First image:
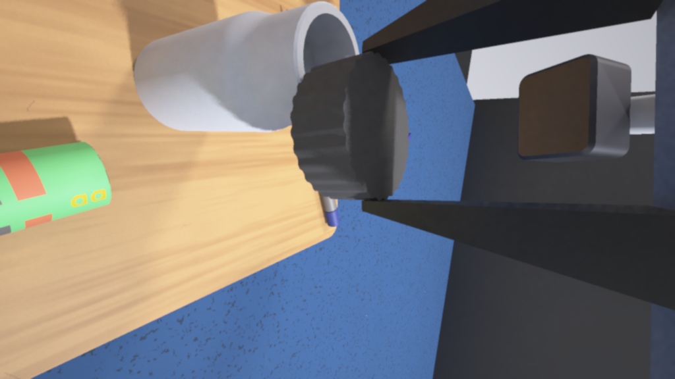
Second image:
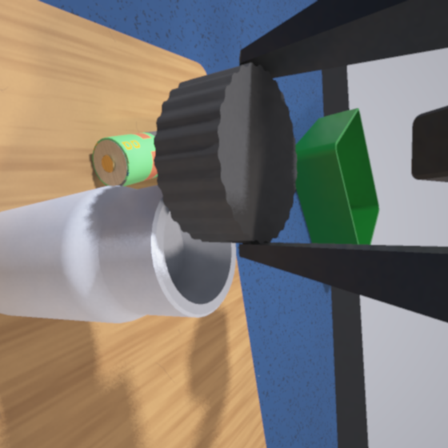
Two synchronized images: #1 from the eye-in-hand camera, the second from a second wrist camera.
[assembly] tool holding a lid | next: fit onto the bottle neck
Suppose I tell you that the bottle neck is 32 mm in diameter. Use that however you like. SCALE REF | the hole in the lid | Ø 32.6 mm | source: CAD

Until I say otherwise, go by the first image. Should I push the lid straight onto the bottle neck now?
Not yet. Tilt the lid's tail end 6° toward the bottom of the picture, pivoting on its leading end. Move the lid 18.3 mm toward the top of the picture and 5.6 mm further from the camera. Then slide it straight on.
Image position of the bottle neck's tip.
x=333, y=65
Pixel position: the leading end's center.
x=335, y=133
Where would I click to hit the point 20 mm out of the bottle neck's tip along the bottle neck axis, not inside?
x=400, y=56
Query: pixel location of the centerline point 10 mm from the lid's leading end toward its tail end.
x=366, y=130
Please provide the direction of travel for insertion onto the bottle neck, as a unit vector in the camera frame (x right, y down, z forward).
[-0.83, -0.11, 0.55]
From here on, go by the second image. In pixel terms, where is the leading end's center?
x=207, y=162
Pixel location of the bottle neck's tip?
x=201, y=246
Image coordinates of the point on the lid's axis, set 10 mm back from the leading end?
x=245, y=158
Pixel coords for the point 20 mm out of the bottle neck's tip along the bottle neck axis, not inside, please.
x=282, y=240
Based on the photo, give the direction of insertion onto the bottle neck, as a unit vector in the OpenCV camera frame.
[-0.82, 0.09, 0.57]
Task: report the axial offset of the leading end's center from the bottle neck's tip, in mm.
3.1 mm
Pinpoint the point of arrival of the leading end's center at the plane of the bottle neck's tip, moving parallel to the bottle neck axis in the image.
x=197, y=165
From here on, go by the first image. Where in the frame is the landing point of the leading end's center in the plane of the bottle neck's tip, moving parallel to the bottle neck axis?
x=326, y=133
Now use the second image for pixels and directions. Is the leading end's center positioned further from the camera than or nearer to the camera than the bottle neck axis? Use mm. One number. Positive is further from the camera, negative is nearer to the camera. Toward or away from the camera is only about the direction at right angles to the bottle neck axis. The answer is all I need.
3.3
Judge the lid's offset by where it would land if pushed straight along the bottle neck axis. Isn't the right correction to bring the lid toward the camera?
Yes
